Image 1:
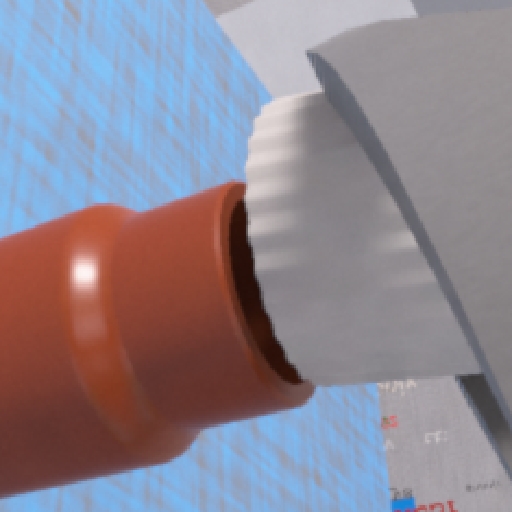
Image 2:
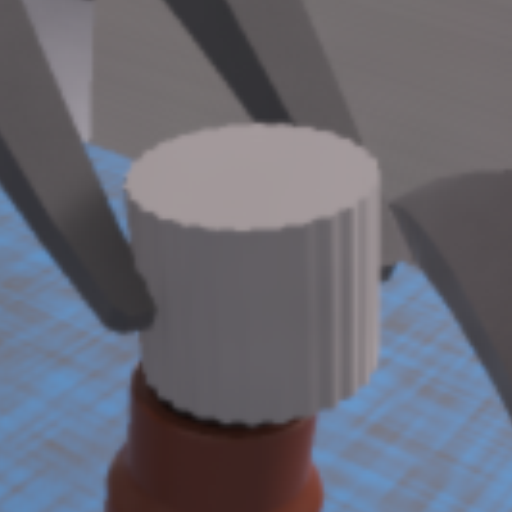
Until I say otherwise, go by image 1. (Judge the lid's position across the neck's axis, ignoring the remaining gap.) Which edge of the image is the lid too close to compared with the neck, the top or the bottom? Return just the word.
top

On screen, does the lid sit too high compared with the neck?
Yes

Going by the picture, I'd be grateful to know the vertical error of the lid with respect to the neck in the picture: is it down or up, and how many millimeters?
Up, 4.8 mm

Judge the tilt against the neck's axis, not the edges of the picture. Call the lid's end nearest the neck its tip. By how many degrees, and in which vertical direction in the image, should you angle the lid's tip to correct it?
8° down

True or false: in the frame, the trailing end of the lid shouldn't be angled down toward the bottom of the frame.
True
